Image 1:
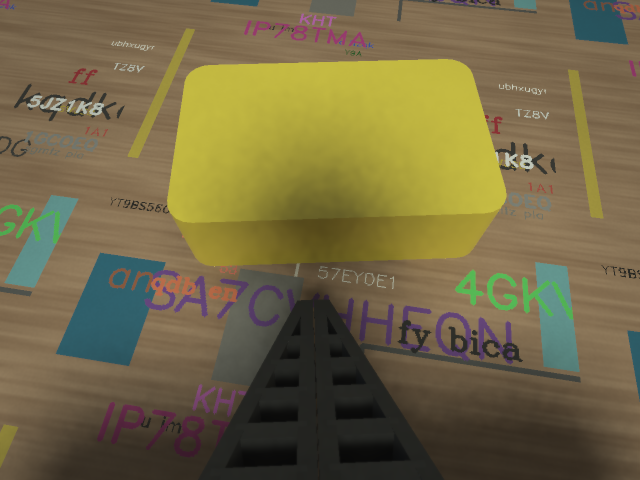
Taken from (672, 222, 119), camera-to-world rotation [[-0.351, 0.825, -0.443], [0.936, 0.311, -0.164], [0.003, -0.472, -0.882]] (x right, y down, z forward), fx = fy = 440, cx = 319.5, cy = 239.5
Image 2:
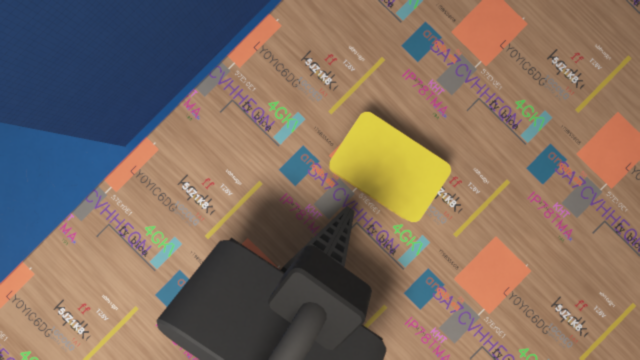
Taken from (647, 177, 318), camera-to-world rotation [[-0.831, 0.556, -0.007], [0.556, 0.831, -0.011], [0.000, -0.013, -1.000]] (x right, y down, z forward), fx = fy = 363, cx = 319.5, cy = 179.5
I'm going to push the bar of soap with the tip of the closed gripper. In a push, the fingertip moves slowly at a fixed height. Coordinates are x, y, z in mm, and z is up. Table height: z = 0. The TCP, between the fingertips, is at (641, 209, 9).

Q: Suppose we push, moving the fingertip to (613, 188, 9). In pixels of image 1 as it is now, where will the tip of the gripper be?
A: (279, 212)

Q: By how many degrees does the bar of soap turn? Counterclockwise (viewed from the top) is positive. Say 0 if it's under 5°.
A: -14
